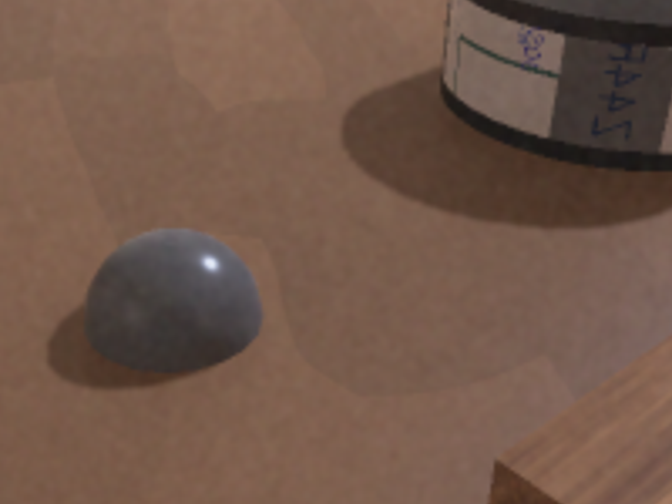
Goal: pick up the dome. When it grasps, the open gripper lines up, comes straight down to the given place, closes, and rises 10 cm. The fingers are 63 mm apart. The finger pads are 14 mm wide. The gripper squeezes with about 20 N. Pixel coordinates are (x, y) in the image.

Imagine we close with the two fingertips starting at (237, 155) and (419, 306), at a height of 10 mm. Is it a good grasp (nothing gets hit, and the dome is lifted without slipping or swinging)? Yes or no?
No
